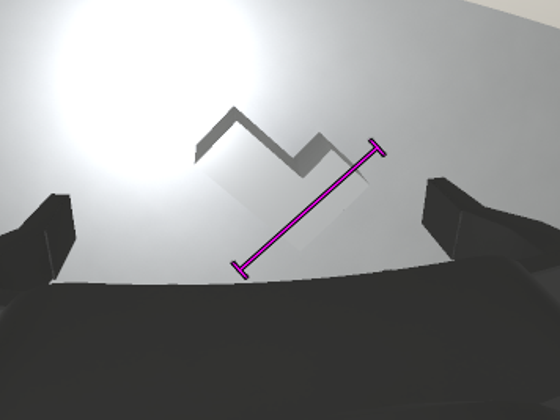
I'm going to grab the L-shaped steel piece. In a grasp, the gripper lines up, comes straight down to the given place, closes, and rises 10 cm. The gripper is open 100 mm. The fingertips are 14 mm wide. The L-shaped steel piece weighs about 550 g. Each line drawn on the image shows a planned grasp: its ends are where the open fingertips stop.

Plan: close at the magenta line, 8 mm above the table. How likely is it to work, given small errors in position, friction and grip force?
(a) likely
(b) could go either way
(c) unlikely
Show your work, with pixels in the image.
Open fingertips: (239, 270) and (377, 147)
Way in: clear.
The fingers overlap it by 20 mm from their tips.
Width at the pads: 48 mm
Once gripped, the pads press on it head-on.
Weight: about 550 g
Center of mass: (281, 177), 28 mm horizontally from the middle of where it's gripped
The pads can hold that.
Answer: a
